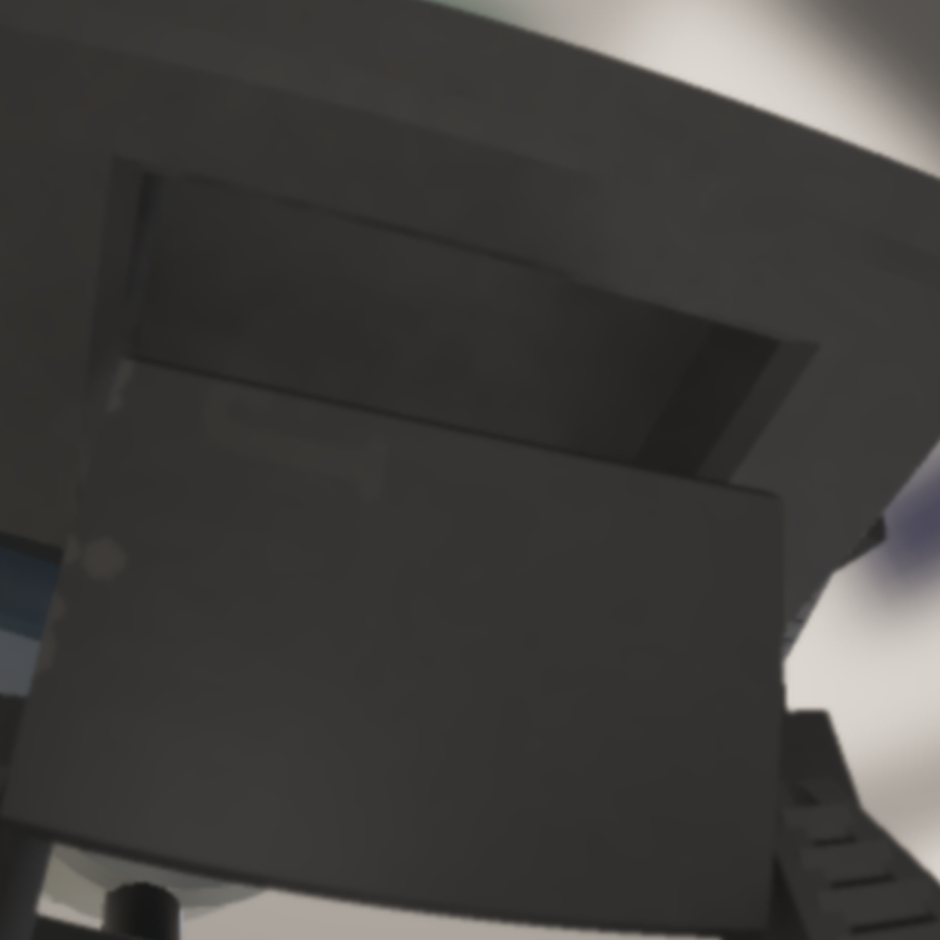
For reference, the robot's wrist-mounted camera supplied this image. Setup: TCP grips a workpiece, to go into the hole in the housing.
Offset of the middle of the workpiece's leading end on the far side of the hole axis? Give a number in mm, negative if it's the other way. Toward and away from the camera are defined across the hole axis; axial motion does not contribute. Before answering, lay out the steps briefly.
Leading end at [424, 504], hole at [412, 446]
Gap along the axis ≈ 9.6 mm
Pushed straight in, it lands at [427, 415]
Its miss has a component of 32.0 px to the near side
Scale that way ≈ 8.94 px/mm
Offset = 32.0 / 8.94 = 3.6 mm
Answer: -3.6
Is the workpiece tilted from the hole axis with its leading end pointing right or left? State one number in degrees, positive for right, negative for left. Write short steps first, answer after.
Leading end at [424, 504]
20 mm back along its center line: [382, 775]
If it were straight, that would be at [415, 744]
The difference has a component of 31.8 px left
At about 15.67 px/mm, that's 31.8 / 15.67 = 2.0 mm
Its back end leans asin(2.0 / 20) = 6° that way, so its leading end points right
Answer: 6
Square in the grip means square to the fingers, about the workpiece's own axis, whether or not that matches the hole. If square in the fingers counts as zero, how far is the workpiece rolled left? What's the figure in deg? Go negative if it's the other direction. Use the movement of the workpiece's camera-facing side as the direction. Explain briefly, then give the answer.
Across its leading end, its midline runs from [146, 444] to [685, 555]
Square in the fingers, that would run from [151, 462] to [700, 541]
So it's rolled about 9° right
Answer: -9
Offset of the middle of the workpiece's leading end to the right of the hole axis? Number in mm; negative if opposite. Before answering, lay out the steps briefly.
Leading end at [424, 504], hole at [412, 446]
Gap along the axis ≈ 9.6 mm
Pushed straight in, it lands at [427, 415]
Its miss has a component of 13.7 px right
Scale that way ≈ 12.36 px/mm
Offset = 13.7 / 12.36 = 1.1 mm
Answer: 1.1
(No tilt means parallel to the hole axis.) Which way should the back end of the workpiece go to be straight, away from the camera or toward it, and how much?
Toward the camera, 21 degrees.
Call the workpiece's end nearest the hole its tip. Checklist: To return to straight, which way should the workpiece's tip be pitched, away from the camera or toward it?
The tip should be pitched 21° away from the camera.
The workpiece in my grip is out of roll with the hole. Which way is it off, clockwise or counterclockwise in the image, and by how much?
Counterclockwise, by 4°.
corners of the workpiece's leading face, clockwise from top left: [137, 356], [769, 491], [621, 601], [153, 508]
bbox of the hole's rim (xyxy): [95, 184, 788, 625]
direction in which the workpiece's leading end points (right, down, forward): [0.15, -0.87, 0.48]
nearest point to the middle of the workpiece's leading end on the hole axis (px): [408, 535]
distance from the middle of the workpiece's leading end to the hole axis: 3.7 mm
